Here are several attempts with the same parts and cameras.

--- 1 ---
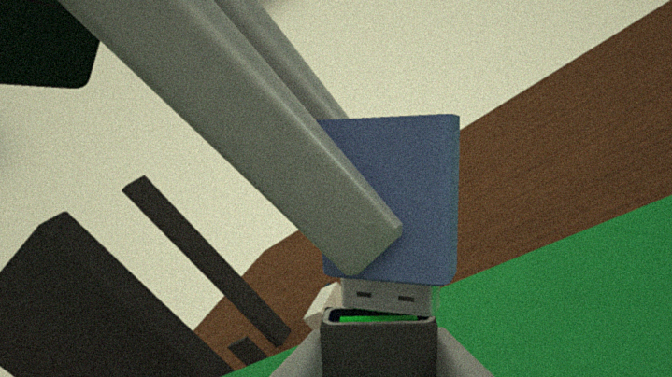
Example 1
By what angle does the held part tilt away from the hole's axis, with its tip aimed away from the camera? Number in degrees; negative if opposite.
-1
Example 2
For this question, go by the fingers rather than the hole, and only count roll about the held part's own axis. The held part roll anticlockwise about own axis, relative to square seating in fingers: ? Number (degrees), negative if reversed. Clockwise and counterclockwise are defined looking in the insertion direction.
0
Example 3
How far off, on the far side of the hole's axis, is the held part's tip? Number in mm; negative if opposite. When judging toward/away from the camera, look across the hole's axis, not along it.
0.1
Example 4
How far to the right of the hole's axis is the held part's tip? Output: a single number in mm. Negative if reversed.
2.5
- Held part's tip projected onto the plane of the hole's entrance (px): [390, 314]

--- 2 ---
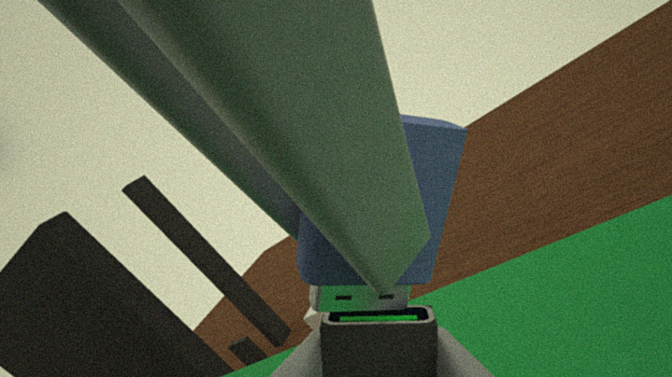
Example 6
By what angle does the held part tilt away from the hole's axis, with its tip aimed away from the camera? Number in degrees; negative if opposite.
9
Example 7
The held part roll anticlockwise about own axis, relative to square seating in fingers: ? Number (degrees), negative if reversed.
-29
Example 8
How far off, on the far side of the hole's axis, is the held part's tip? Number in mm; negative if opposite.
-0.3
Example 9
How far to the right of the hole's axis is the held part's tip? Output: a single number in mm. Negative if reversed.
-4.2
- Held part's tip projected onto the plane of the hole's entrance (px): [359, 315]
